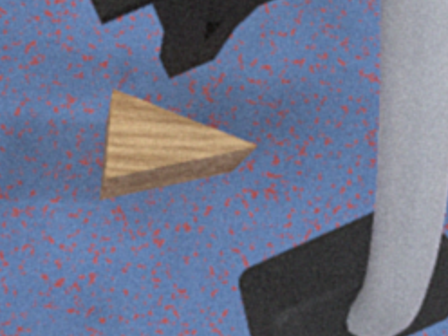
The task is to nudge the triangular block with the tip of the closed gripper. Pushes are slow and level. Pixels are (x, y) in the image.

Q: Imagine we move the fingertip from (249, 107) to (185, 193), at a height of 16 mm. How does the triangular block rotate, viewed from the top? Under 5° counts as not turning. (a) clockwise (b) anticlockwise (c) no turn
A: a
